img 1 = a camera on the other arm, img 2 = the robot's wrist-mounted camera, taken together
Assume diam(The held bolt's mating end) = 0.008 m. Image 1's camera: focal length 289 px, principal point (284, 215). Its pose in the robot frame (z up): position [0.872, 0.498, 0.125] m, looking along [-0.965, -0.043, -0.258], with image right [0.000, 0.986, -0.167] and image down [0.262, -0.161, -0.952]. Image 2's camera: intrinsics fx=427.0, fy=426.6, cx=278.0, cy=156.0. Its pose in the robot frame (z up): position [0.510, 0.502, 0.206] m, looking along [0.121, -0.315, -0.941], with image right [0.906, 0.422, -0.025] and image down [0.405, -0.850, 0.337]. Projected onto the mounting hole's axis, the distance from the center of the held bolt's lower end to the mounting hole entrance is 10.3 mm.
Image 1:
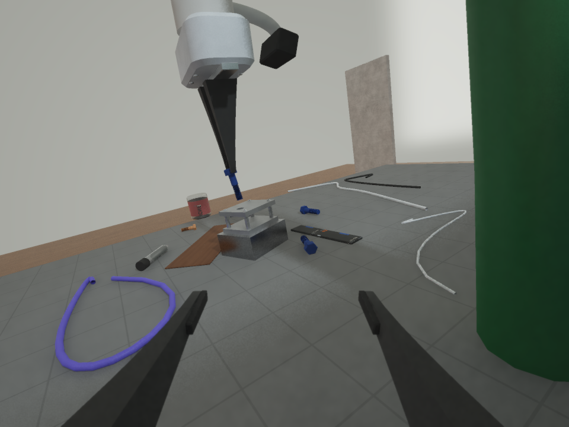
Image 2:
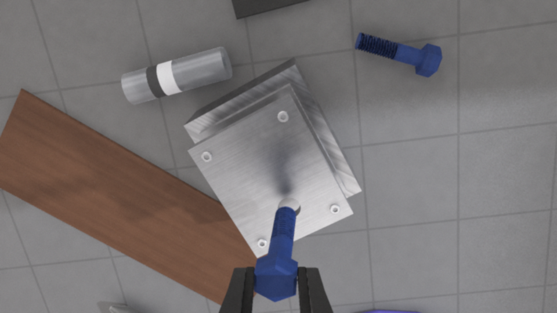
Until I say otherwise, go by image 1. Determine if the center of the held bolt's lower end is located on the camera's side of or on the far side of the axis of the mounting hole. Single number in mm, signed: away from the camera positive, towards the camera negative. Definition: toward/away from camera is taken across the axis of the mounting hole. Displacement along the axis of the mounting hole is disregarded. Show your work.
Image 1: leading end at (240, 199), mounting hole at (240, 208)
Image 2: leading end at (285, 214), mounting hole at (289, 208)
Let g be the gap along the axis, d the offset away from image 1's camera, and s the offset to the right in image 1
s ≈ 2.0 mm
In image 1 it looks 10.4 mm out along the axis: 0.98 g + 0.21 d = 10.4
In image 2 it looks -1.2 mm across the axis (right is positive): -0.97 d + 0.25 s = -1.2
Solving: g = 10.2 mm, d = 1.8 mm
Answer: +1.8
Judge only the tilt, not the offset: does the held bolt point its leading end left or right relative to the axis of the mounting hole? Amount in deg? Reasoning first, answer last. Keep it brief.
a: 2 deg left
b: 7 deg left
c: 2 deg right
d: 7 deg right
Leading end at (240, 199)
30 mm back along its center line: (231, 174)
If it were straight, that would be at (234, 174)
The difference has a component of 3.1 px left
At about 0.88 px/mm, that's 3.1 / 0.88 = 3.5 mm
Its back end leans asin(3.5 / 30) = 7° that way, so its leading end points right
Answer: d
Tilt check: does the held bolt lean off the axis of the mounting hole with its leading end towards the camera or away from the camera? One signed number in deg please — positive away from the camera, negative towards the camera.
-3
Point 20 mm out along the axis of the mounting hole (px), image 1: (236, 192)
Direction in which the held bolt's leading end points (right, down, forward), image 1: [0.29, 0.93, 0.22]
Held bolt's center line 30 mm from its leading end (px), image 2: (277, 268)
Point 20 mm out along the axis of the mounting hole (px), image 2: (289, 233)
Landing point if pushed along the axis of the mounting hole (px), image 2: (286, 202)
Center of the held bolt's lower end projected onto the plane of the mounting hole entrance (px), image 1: (241, 207)
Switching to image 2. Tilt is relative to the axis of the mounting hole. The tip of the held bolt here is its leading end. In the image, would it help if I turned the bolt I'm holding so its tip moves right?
No
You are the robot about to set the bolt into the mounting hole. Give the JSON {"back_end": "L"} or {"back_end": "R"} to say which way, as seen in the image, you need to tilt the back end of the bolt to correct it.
{"back_end": "R"}
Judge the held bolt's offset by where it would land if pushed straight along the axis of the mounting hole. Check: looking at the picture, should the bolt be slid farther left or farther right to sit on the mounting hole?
Farther right
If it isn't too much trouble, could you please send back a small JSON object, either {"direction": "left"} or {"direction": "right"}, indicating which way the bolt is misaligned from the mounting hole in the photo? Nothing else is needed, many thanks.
{"direction": "left"}
